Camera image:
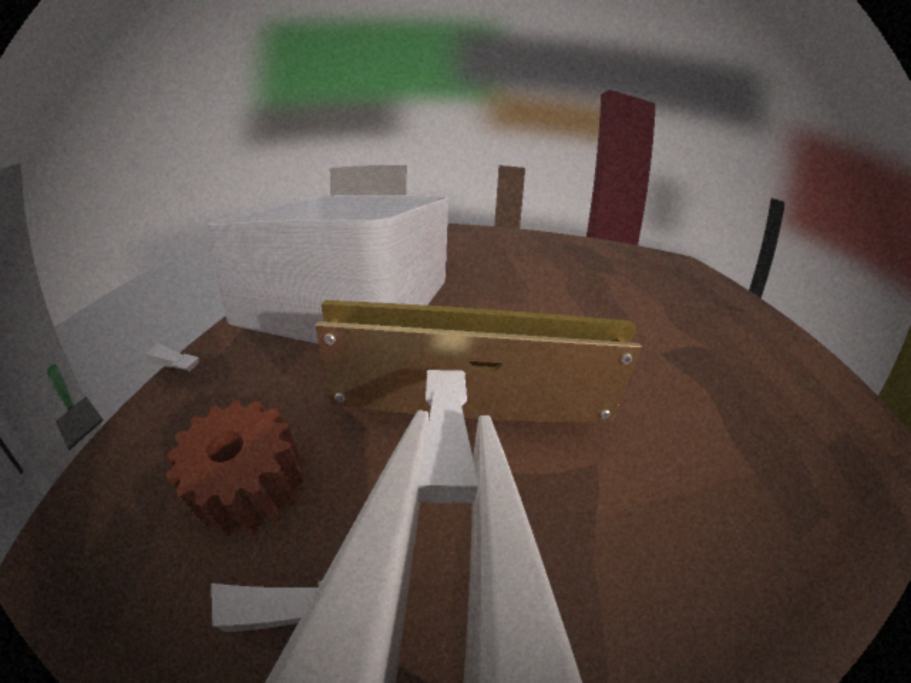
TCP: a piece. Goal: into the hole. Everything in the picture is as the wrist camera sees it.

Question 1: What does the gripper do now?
Swing the piece's tail end 5° left, pivoting on its tip. Shift the piece 14 mm right and 1 mm away from the camera. Then slide it straight in.
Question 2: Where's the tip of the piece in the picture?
(445, 374)
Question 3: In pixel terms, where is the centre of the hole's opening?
(484, 366)
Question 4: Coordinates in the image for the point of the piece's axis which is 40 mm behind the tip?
(447, 466)
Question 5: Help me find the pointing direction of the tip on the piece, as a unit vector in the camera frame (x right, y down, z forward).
[-0.02, -0.48, 0.88]
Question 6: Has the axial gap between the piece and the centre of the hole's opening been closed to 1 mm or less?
no
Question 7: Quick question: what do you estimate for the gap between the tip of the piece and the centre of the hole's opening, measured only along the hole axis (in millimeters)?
7 mm
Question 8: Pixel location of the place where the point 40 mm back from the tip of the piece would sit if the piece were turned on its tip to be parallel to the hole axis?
(434, 466)
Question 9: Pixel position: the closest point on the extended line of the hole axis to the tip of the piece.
(484, 378)
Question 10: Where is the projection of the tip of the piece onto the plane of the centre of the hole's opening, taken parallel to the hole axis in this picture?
(447, 362)
